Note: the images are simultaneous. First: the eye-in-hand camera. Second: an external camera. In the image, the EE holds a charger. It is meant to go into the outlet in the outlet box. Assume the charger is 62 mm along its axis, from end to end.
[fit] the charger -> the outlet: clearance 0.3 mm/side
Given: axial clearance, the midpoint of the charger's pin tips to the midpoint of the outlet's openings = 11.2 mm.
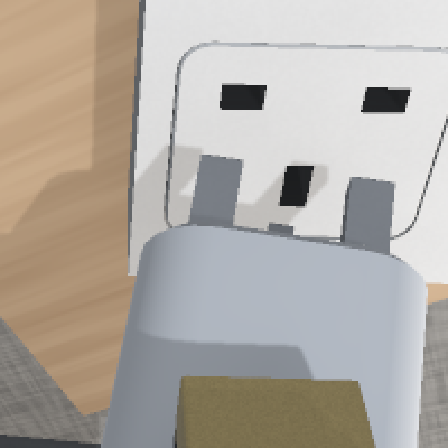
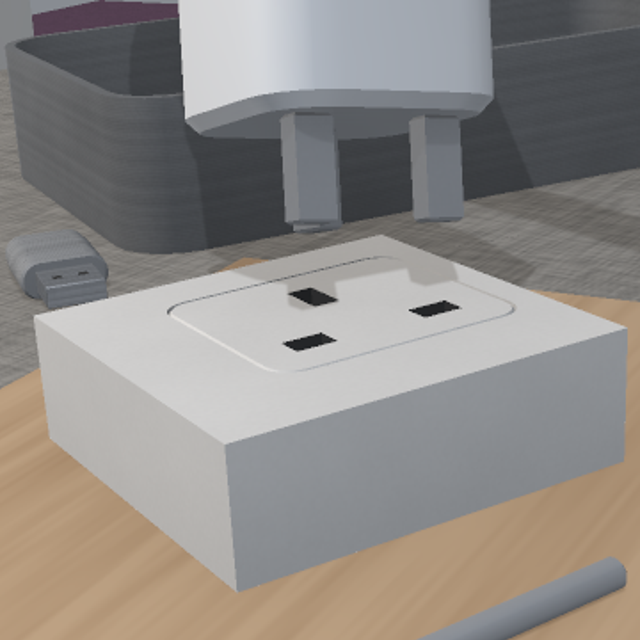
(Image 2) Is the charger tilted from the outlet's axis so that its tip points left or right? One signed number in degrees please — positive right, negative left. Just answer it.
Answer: 0

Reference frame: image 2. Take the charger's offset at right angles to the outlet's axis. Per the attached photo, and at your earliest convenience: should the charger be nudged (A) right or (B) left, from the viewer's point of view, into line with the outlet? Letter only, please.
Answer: B

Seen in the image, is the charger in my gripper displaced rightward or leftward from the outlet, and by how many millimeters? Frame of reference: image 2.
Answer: Rightward, 1.3 mm

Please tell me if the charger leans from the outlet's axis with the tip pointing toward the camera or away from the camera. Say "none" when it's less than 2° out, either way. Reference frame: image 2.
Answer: Toward

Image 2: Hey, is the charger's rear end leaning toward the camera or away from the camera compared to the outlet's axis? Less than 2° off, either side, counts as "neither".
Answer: Away

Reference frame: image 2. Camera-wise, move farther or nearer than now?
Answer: Nearer

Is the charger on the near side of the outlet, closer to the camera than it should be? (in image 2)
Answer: No
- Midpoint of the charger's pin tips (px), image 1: [285, 210]
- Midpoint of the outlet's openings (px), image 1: [303, 149]
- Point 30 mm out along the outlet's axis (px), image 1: [328, 277]
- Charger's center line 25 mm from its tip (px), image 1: [265, 350]
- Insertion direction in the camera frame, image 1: [0.03, -0.73, 0.68]
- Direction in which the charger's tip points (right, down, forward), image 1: [0.20, -0.88, 0.43]
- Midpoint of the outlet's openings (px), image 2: [338, 308]
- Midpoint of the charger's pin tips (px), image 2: [343, 228]
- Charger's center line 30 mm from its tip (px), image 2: [332, 26]
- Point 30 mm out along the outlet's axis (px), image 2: [328, 111]
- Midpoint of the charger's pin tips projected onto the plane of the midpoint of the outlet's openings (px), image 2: [346, 298]
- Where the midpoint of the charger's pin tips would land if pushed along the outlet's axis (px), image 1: [278, 166]

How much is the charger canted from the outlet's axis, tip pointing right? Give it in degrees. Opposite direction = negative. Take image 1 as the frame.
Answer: +14

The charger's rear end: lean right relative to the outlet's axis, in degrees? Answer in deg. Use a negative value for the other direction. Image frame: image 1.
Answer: -14
